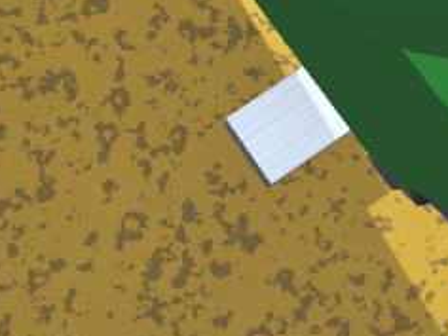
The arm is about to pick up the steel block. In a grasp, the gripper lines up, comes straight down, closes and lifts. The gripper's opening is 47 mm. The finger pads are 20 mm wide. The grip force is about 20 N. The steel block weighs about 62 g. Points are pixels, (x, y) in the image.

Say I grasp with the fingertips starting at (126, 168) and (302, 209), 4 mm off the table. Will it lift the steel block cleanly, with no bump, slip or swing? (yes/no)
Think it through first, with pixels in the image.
Way in: clear.
The fingers overlap it by 10 mm from their tips.
They only catch its edge, so the first finger pushes it aside.
Answer: no
